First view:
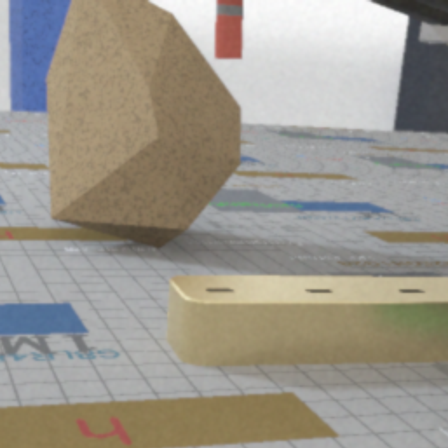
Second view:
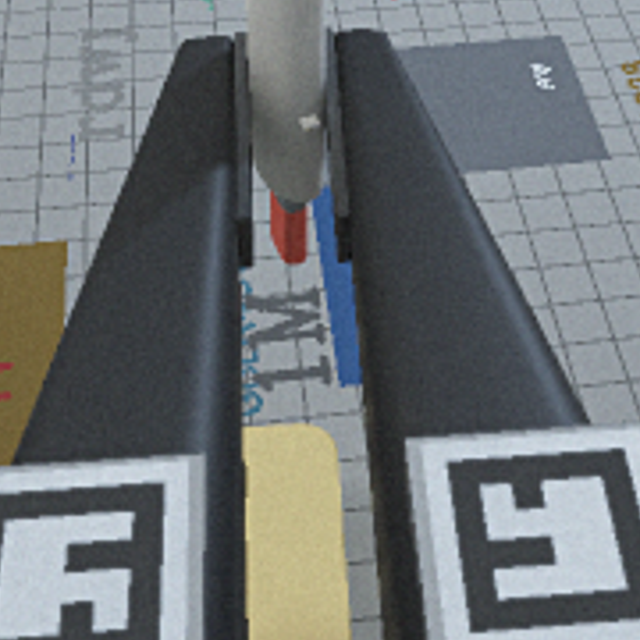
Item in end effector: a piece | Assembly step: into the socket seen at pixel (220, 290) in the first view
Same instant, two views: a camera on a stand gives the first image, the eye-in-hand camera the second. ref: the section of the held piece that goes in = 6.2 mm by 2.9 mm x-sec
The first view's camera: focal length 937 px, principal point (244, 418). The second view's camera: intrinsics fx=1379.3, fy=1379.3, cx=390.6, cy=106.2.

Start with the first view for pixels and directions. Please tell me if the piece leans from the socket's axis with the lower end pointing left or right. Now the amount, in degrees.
Right, 2.5°
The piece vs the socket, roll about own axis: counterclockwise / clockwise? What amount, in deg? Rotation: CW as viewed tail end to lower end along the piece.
Counterclockwise, 17.5°
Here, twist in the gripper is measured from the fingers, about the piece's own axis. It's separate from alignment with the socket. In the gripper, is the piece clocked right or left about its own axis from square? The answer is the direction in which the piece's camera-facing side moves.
Right
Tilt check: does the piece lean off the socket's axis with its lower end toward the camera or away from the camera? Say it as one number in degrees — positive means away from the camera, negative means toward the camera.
-0.5
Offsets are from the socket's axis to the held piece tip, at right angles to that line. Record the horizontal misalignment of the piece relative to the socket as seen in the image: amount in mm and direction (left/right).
1.5 mm left
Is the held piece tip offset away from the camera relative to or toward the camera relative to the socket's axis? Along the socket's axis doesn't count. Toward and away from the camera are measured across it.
Away
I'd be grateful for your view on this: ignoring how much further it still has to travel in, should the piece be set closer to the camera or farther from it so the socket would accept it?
closer
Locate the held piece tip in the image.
(228, 59)
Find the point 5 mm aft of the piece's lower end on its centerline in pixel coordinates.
(228, 33)
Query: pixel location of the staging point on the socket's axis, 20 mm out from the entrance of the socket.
(226, 197)
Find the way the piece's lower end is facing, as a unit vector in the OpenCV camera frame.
[-0.03, 0.93, 0.36]
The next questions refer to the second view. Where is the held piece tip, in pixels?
(289, 247)
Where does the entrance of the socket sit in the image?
(235, 481)
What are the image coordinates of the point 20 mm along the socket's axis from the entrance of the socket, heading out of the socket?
(226, 391)
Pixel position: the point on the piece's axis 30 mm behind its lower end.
(285, 35)
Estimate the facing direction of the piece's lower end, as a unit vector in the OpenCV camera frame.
[-0.03, 0.78, 0.62]
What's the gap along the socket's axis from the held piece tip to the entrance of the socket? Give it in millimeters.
46.8 mm
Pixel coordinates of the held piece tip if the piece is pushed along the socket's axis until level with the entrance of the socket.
(299, 482)
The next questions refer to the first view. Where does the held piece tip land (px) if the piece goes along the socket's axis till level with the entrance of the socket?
(213, 280)
